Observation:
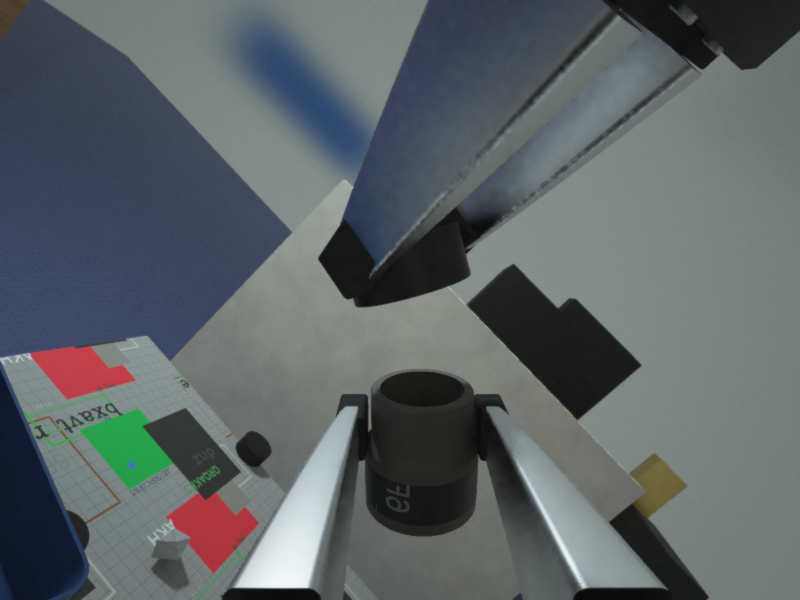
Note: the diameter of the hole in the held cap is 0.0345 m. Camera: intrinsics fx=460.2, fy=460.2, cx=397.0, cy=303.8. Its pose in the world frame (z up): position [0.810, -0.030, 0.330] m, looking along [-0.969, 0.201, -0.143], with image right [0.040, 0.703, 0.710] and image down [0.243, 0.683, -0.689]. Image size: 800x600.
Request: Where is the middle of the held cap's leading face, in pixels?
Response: [412, 289]
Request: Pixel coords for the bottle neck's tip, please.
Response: [422, 387]
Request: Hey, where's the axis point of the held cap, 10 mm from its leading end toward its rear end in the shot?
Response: [404, 260]
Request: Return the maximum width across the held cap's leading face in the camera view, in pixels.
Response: 120
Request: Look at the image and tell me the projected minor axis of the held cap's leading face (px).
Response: 14
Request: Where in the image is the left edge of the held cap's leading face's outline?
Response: [355, 305]
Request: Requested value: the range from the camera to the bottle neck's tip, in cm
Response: 15.5 cm
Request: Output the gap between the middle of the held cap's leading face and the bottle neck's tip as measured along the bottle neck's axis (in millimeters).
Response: 31.6
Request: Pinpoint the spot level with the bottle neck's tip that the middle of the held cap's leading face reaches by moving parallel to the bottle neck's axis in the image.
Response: [411, 380]
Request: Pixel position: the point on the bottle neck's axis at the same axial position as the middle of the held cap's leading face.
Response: [423, 294]
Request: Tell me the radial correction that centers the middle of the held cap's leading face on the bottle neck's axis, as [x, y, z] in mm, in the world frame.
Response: [6.2, 2.1, 2.1]
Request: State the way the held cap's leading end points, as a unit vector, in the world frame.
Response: [0.11, 0.87, -0.49]
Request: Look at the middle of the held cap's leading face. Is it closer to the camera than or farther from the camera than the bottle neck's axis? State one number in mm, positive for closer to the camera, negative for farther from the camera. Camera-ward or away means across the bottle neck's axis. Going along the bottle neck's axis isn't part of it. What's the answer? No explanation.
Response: -6.0
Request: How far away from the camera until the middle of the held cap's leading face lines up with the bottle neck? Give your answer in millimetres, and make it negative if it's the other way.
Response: -6.0
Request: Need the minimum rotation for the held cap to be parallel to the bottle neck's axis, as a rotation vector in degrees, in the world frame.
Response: [-15, 5, 5]
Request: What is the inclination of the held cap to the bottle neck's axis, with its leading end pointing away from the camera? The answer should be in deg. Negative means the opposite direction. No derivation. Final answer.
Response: -5
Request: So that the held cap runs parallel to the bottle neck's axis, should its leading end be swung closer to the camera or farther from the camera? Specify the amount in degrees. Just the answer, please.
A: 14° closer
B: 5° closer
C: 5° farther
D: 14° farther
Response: C
